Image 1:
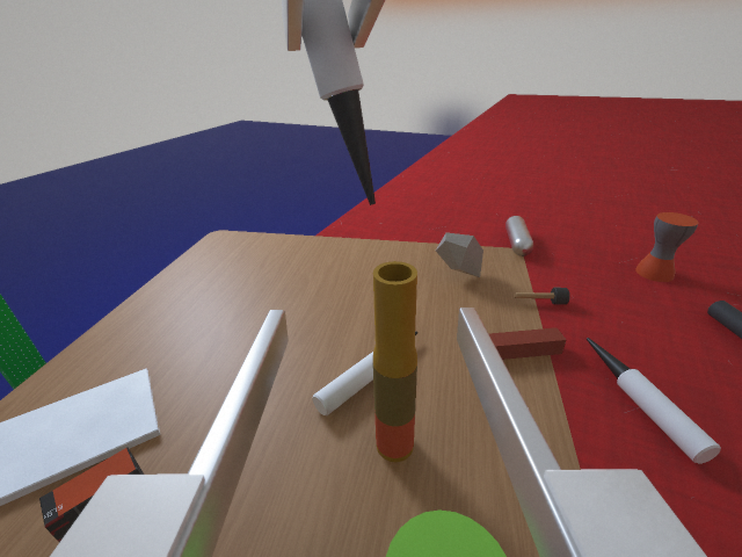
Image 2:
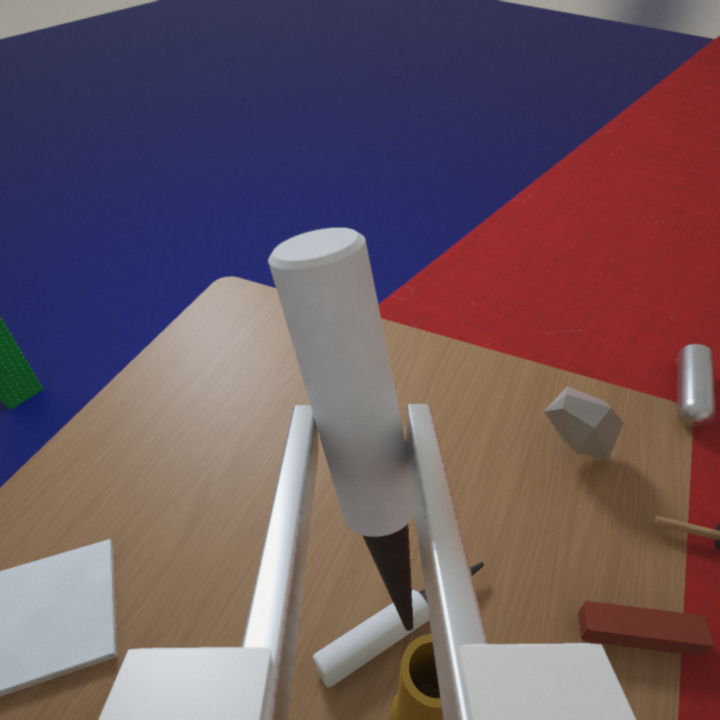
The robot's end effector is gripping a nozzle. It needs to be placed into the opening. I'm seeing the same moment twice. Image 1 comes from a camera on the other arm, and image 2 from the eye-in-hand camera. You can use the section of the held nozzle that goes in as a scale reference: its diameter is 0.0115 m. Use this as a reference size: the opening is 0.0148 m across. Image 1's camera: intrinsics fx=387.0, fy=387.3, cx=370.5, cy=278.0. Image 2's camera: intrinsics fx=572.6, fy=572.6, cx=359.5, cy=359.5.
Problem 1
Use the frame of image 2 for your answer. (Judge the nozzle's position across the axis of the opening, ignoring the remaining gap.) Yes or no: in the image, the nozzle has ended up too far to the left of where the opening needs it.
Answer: Yes

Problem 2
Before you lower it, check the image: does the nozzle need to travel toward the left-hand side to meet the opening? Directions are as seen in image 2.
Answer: No

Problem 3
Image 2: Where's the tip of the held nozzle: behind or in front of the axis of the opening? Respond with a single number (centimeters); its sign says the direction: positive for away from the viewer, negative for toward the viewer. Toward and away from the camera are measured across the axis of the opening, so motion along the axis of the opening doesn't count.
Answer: -0.3

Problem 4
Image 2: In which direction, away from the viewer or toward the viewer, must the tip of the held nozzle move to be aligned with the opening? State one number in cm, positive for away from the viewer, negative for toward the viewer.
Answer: 0.3

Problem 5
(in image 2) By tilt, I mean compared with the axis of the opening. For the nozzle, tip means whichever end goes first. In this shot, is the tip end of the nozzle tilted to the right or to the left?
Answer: It's tilted to the right.

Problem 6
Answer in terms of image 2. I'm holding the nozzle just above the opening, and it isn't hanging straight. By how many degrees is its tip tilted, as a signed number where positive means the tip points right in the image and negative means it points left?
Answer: 14°

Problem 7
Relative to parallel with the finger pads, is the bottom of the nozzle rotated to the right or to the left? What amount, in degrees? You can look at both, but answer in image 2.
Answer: Right, 11°

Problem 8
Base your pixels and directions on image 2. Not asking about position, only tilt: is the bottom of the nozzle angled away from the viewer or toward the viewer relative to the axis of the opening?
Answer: Toward
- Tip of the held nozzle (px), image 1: (372, 204)
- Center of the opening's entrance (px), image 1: (395, 272)
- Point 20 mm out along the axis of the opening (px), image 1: (395, 230)
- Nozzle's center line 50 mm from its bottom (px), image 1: (333, 62)
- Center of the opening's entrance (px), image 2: (434, 669)
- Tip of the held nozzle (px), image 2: (409, 626)
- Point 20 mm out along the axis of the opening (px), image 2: (441, 643)
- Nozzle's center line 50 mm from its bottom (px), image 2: (371, 473)
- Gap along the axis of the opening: 3.2 cm
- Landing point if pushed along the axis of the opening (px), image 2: (403, 670)
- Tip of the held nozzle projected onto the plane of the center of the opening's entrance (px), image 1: (375, 275)
